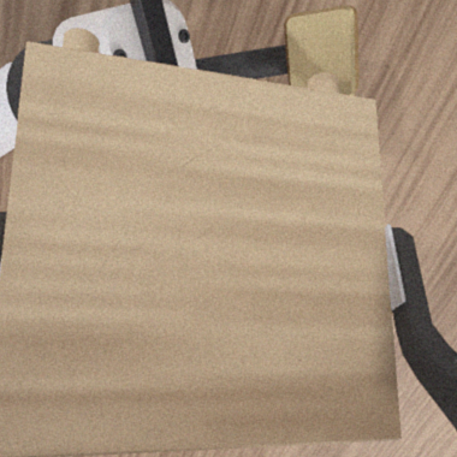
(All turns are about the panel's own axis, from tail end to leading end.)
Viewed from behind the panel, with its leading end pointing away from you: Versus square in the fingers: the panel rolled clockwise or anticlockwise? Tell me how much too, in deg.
Clockwise, 9°
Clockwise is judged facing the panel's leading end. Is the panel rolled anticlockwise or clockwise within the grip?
Anticlockwise
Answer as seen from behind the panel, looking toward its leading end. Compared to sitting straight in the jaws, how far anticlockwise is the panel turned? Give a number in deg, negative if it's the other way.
-9
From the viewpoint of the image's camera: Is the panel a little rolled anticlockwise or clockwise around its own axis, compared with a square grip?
Clockwise
